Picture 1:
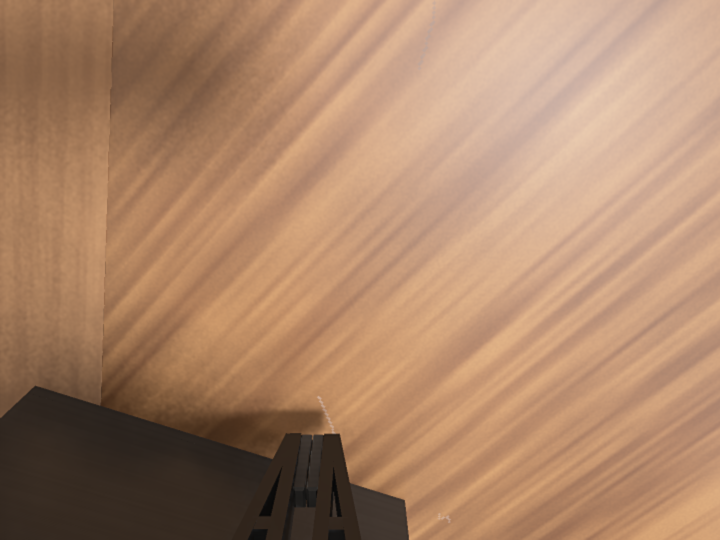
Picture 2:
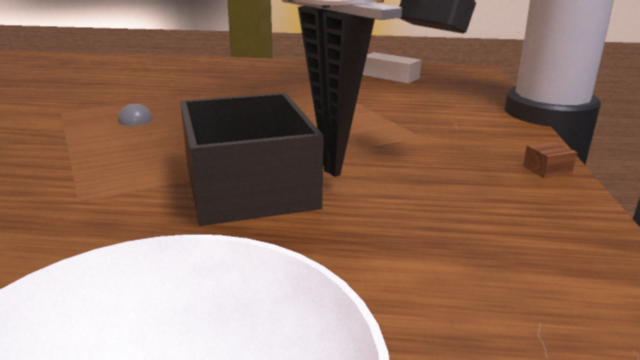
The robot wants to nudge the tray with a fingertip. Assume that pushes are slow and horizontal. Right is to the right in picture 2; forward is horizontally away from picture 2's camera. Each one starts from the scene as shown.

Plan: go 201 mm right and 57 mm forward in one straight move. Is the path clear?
No

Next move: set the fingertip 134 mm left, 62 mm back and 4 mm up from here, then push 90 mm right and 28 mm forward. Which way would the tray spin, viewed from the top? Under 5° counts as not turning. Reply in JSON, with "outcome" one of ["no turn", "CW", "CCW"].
{"outcome": "CCW"}

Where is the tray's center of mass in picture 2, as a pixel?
(247, 158)

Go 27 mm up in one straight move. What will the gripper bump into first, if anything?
Nothing

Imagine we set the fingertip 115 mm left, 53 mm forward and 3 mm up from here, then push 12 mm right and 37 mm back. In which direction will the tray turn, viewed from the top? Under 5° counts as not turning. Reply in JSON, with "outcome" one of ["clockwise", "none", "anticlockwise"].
{"outcome": "anticlockwise"}

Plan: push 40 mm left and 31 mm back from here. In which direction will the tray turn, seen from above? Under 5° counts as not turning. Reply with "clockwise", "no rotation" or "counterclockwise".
clockwise

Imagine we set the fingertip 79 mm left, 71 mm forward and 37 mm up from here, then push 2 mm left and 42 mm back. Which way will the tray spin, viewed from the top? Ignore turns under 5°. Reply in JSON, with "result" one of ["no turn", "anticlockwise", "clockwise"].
{"result": "anticlockwise"}

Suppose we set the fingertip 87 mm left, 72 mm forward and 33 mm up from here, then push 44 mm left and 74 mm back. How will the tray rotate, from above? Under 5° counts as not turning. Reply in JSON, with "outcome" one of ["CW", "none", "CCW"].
{"outcome": "CCW"}

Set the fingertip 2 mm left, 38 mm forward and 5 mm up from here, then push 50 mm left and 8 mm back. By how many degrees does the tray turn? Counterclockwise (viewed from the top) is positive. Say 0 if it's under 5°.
22

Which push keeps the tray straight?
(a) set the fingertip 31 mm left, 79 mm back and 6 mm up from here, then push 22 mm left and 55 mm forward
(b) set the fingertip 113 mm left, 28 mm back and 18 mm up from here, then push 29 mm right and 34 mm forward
(a)

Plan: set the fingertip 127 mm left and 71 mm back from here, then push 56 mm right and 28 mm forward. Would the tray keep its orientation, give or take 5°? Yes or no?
No

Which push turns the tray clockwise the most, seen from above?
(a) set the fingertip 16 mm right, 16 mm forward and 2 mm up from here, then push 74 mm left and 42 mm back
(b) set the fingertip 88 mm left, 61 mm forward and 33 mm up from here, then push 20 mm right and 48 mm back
(a)
